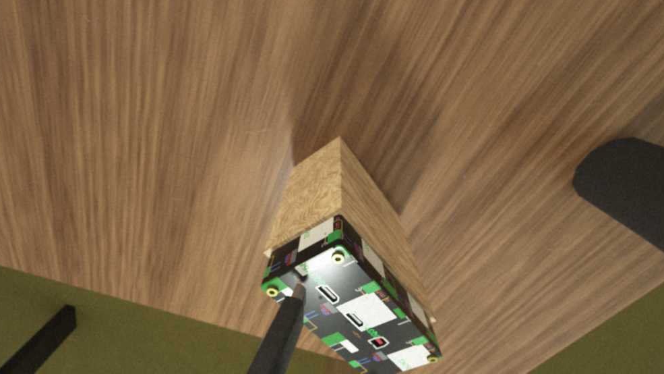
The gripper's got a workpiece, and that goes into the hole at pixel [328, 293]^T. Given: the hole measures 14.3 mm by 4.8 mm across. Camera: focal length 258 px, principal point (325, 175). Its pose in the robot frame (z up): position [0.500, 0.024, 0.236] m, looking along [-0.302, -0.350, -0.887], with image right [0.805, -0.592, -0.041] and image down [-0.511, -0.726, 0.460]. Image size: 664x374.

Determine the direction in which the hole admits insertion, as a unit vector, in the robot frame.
[0.00, 0.00, -1.00]
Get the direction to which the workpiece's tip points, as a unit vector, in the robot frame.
[0.17, -0.16, -0.97]
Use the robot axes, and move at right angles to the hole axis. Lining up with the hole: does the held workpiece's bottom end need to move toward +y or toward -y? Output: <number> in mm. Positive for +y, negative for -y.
-14
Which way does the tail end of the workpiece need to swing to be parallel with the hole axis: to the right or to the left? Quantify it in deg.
14 degrees right
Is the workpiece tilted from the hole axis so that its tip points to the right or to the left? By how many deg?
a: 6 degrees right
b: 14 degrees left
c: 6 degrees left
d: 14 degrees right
d
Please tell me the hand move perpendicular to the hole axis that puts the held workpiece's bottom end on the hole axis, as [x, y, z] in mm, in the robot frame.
[5.6, -14.2, 0.0]
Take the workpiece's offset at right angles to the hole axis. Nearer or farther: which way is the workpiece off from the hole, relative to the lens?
Nearer
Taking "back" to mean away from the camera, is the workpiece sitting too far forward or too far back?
too far forward
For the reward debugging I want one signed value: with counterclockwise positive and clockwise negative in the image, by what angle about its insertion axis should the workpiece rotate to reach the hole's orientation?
38°
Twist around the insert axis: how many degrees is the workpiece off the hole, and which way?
38°, clockwise
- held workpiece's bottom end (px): (301, 294)
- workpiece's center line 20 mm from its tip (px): (284, 333)
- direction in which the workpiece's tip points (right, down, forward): [0.27, -0.42, 0.87]
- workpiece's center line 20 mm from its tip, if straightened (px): (296, 335)
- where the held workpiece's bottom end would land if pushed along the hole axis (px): (303, 282)
